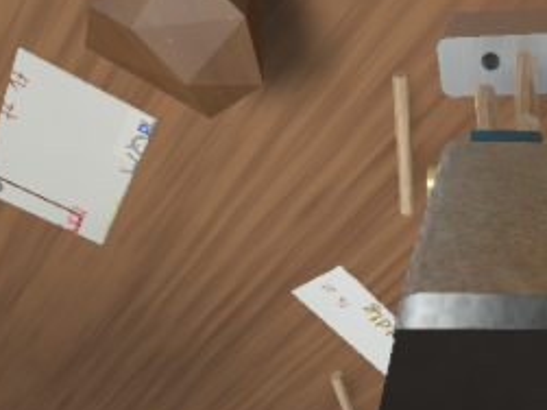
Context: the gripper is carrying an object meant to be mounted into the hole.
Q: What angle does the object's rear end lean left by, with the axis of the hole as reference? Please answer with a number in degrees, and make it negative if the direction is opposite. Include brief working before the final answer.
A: Tip at (484, 93)
20 mm back along its center line: (489, 119)
If it were straight, that would be at (480, 124)
The difference has a component of 8.1 px right
At about 3.61 px/mm, that's 8.1 / 3.61 = 2.2 mm
Its rear end leans asin(2.2 / 20) = 6° that way, so its tip points left
Answer: -6

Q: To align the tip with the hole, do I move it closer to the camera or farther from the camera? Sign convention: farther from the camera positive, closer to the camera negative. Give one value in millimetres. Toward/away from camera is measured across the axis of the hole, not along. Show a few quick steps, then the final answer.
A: Tip at (484, 93), hole at (490, 61)
Gap along the axis ≈ 22.3 mm
Pushed straight in, it lands at (488, 65)
Its miss has a component of 4.1 px farther from the camera
Scale that way ≈ 2.63 px/mm
Offset = 4.1 / 2.63 = 1.6 mm
Answer: -1.6

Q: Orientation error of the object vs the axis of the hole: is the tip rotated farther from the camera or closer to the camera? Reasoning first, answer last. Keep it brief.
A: Tip at (484, 93)
20 mm back along its center line: (489, 119)
If it were straight, that would be at (480, 124)
The difference has a component of 6.6 px closer to the camera
At about 3.15 px/mm, that's 6.6 / 3.15 = 2.1 mm
Its rear end leans asin(2.1 / 20) = 6° that way, so its tip points farther from the camera
Answer: farther

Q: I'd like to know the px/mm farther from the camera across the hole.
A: 2.6

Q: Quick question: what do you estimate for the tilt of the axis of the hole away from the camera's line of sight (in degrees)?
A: 23
